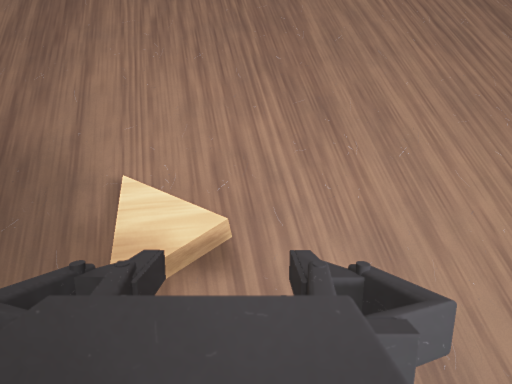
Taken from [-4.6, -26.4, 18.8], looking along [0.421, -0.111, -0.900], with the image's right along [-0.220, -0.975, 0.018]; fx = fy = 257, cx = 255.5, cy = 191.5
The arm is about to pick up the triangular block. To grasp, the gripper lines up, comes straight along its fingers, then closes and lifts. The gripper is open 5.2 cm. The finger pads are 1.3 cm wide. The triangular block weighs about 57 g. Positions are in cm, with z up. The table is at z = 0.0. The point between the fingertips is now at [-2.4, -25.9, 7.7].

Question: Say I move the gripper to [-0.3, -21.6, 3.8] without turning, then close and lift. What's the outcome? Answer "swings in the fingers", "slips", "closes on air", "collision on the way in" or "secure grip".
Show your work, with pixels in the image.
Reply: Open fingertips: [106, 256] and [198, 256]
Their height above the table: 3.8 cm
Way in: clear.
The fingers overlap it by 0.7 cm from their tips.
They meet a corner or a slope.
That's too steep for friction to hold.
Answer: slips
